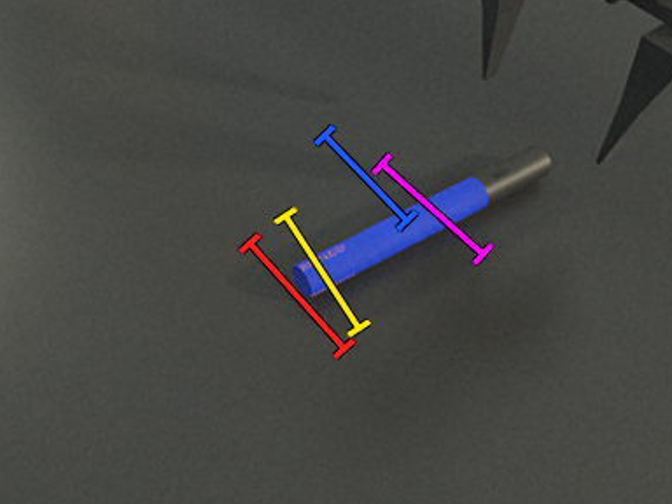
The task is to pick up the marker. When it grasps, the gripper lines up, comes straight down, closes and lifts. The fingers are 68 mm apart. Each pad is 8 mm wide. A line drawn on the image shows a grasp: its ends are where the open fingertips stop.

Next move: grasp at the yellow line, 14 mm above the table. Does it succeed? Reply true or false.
false
